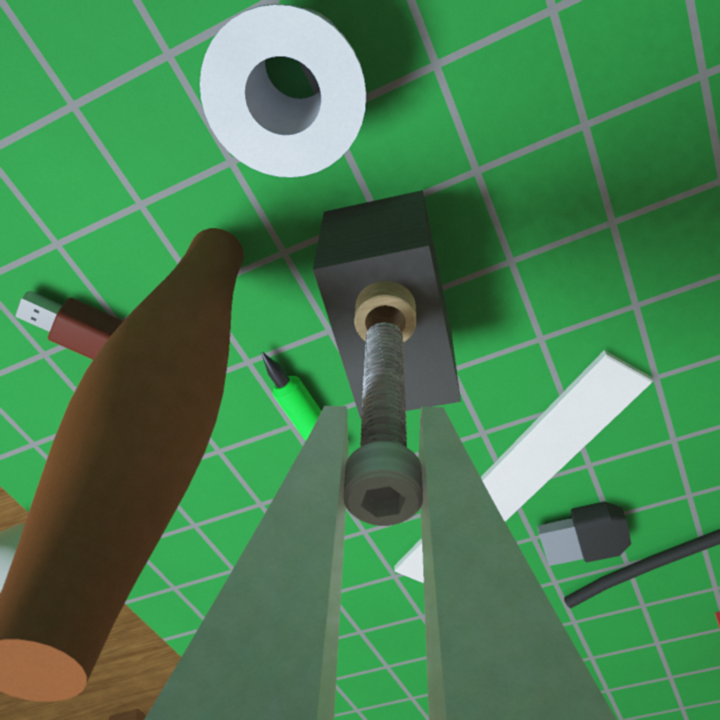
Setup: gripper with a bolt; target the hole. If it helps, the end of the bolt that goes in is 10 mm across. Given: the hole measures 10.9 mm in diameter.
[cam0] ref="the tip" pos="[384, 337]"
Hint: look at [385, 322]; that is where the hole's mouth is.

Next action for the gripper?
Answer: It's lined up and straight, so push it straight in.
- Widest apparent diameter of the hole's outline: 41 px
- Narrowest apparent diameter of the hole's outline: 34 px
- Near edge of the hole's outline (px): [385, 305]
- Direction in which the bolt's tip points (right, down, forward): [0.02, -0.58, 0.82]
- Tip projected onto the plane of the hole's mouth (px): [384, 323]
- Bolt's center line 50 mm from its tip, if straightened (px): [383, 474]
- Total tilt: 0°
